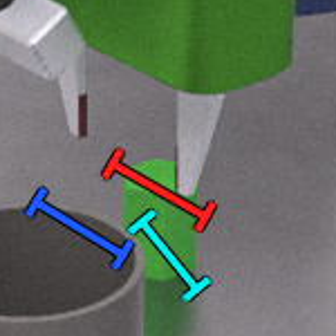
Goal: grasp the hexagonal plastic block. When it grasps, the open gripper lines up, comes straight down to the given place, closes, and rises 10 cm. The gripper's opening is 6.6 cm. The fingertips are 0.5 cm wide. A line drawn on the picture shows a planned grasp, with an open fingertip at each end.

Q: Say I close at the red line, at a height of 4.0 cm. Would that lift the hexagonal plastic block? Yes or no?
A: Yes
